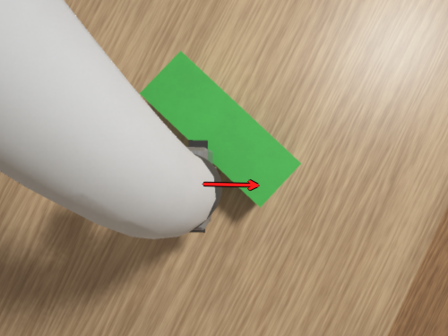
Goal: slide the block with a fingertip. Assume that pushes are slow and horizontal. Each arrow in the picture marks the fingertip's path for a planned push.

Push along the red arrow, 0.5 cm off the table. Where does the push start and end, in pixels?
From [204, 184] to [256, 185]

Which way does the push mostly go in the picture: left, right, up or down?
right

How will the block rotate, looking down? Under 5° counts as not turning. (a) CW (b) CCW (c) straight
b
